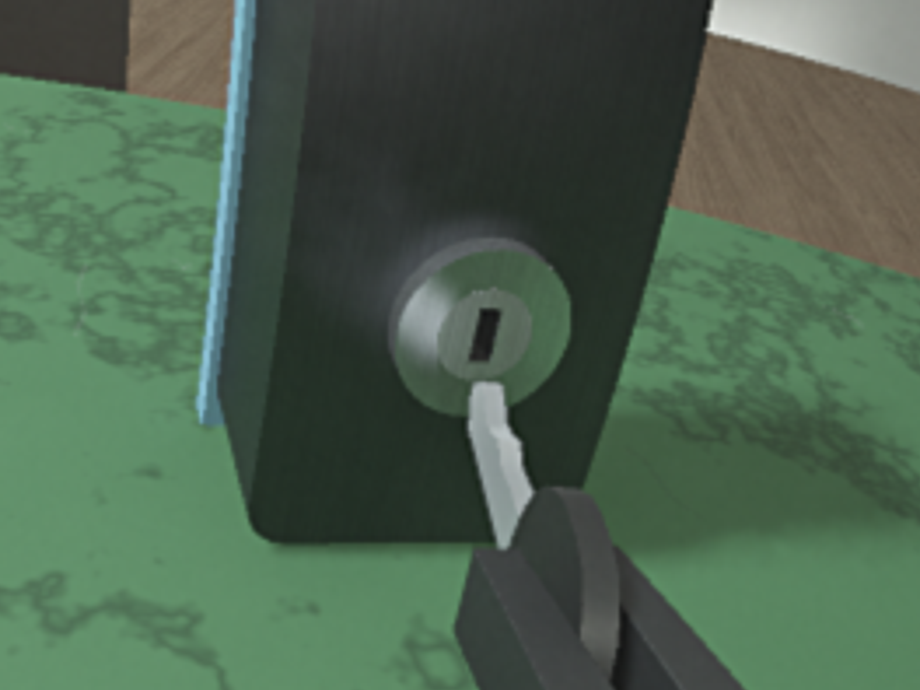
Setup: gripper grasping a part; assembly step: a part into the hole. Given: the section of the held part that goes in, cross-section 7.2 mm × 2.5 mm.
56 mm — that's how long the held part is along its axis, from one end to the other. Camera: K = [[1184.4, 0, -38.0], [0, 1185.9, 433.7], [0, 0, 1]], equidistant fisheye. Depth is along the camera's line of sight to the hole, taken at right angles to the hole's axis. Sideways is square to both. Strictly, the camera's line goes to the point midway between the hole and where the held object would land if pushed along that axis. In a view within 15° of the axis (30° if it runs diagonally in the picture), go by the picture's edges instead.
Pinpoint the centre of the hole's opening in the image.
x=485, y=335
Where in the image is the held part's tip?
x=481, y=392
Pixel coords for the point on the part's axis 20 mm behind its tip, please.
x=510, y=490
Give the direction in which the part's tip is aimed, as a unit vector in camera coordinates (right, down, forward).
[0.20, -0.56, 0.80]
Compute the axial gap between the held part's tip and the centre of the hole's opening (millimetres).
6.0
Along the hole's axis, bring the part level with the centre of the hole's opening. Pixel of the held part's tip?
x=467, y=367
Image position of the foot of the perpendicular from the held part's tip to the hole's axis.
x=500, y=360
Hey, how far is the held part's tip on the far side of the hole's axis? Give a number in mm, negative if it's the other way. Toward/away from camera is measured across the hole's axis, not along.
2.7
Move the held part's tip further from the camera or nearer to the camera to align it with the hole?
nearer
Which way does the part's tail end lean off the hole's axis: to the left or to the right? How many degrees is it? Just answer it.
7 deg left
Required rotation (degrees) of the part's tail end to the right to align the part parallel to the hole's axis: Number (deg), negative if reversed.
7
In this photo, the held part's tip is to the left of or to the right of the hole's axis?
left
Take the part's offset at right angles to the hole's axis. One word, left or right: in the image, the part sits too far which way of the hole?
left
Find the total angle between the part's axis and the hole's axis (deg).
9
